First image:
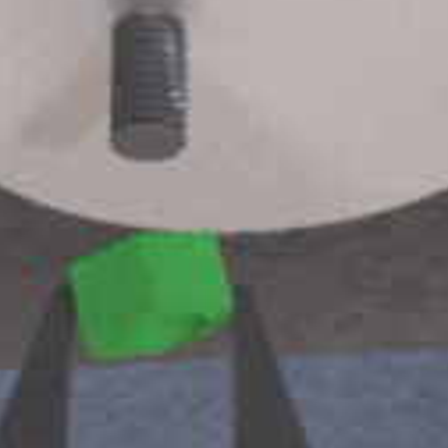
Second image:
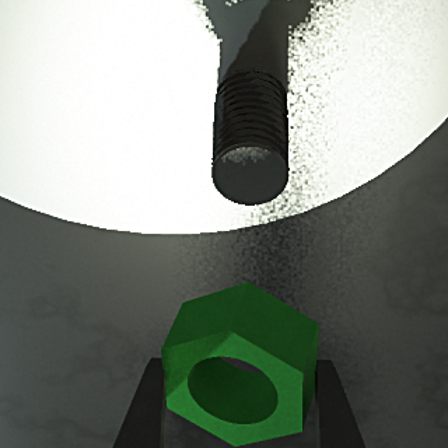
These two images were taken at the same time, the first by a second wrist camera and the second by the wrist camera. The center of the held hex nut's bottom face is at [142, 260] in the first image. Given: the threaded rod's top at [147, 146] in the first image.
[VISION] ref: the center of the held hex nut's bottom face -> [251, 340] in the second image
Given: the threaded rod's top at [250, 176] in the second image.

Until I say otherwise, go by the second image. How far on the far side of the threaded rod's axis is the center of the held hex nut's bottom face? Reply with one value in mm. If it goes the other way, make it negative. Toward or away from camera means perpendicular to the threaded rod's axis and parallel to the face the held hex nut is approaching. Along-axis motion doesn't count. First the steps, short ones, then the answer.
The second image: leading end at [251, 340], threaded rod at [250, 176]
The first image: leading end at [142, 260], threaded rod at [147, 146]
Let g be the gap along the axis, d the offset away from the second image's camera, and s the offset to the right in the second image
s ≈ 0.4 mm
In the second image it looks 19.1 mm out along the axis: 0.61 g + 0.8 d = 19.1
In the first image it looks 12.6 mm out along the axis: 0.89 g - 0.46 d + 0.01 s = 12.6
Solving: g = 19.0 mm, d = 9.4 mm
So: 9.4
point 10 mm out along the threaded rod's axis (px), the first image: [147, 219]
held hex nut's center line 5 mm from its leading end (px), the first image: [152, 301]
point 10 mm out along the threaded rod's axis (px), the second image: [249, 228]
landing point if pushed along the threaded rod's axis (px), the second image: [252, 235]
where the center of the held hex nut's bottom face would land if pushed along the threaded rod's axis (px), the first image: [144, 109]
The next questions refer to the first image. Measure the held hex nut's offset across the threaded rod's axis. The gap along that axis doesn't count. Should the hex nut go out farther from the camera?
Yes
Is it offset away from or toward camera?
Toward
